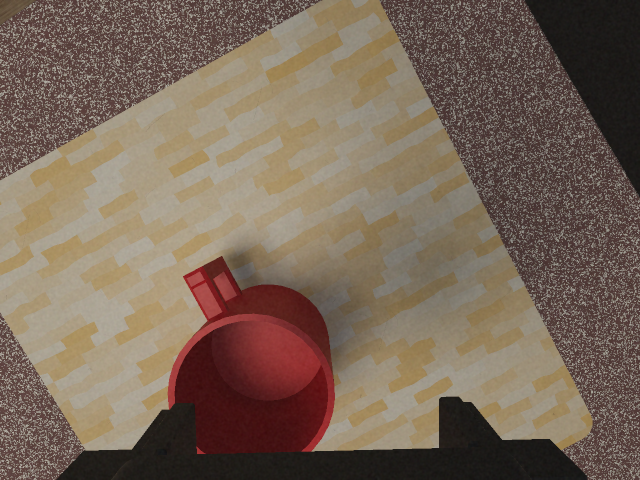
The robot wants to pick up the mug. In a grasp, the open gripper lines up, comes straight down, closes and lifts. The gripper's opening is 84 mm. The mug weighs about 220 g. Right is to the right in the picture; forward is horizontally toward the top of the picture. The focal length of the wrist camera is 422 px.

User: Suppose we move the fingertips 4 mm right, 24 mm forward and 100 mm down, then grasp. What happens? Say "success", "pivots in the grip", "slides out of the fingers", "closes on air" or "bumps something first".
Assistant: bumps something first
